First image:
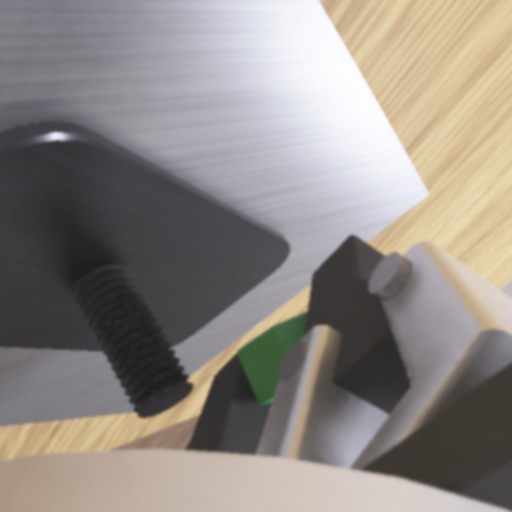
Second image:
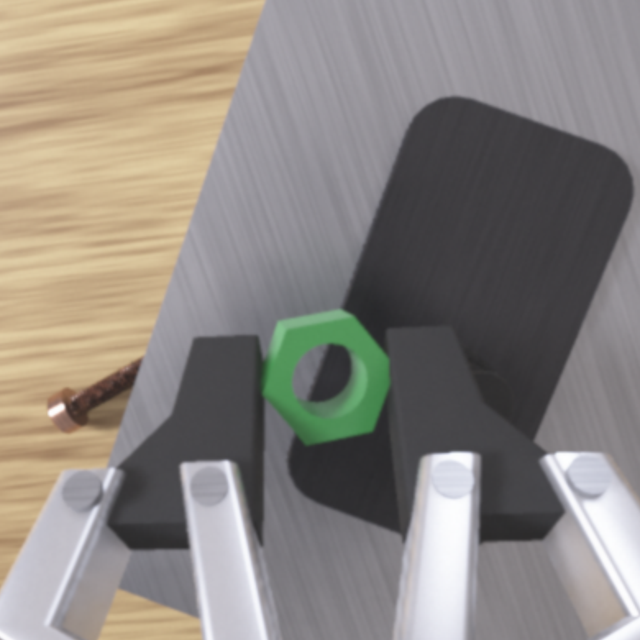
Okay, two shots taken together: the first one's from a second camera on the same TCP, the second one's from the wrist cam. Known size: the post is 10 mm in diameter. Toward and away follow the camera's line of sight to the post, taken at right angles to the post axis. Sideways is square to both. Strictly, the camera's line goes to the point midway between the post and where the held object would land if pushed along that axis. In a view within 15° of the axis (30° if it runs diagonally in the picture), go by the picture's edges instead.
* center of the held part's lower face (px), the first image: [294, 325]
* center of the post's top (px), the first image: [167, 402]
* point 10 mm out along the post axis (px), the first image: [197, 457]
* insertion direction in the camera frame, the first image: [-0.55, -0.79, 0.27]
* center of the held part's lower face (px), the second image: [318, 368]
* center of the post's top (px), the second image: [482, 402]
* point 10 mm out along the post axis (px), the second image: [500, 423]
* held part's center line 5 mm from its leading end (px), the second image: [324, 375]
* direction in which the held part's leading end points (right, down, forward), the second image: [-0.13, -0.07, 0.99]
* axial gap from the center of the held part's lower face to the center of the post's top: 3.3 mm
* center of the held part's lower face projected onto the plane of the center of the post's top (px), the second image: [318, 363]
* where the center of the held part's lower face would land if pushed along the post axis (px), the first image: [282, 307]
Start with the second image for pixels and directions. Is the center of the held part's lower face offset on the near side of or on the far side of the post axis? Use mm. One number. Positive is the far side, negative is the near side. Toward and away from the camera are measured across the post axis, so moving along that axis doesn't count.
-16.3
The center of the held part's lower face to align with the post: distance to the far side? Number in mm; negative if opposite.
16.3
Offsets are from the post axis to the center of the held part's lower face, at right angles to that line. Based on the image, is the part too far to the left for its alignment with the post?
Yes
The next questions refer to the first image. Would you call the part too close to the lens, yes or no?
Yes
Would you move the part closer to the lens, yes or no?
No
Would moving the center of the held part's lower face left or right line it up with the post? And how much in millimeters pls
left, 22.1 mm
